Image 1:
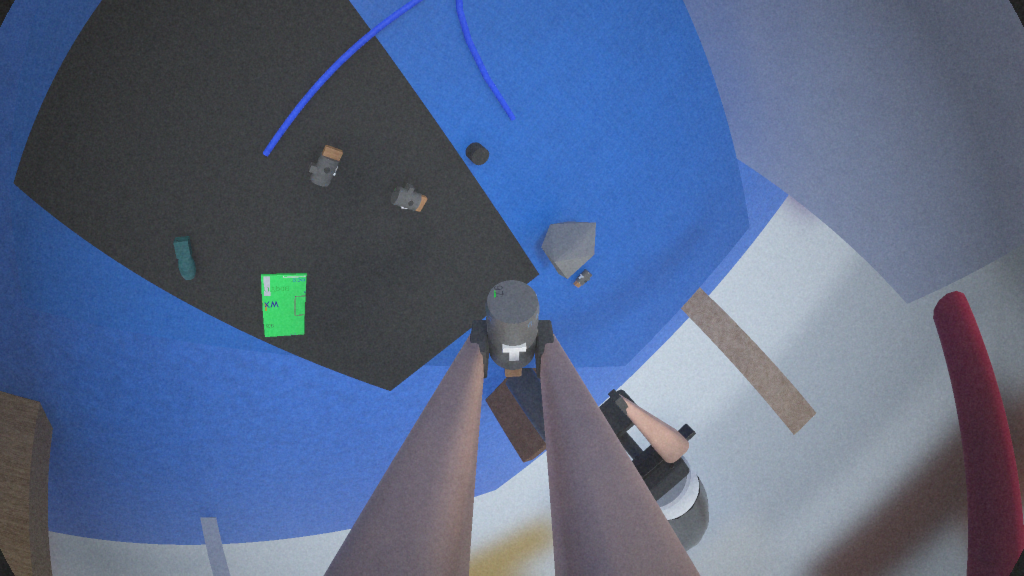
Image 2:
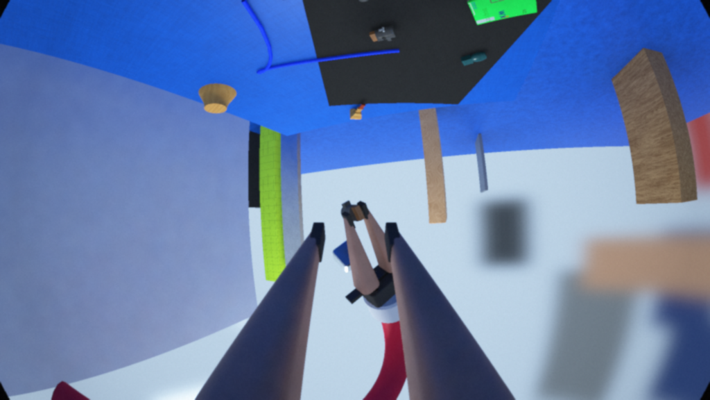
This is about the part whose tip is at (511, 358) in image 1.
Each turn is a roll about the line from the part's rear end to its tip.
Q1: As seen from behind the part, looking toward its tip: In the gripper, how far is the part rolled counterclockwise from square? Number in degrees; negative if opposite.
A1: 4
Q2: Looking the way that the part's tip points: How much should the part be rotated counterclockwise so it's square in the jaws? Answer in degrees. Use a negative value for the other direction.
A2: -4
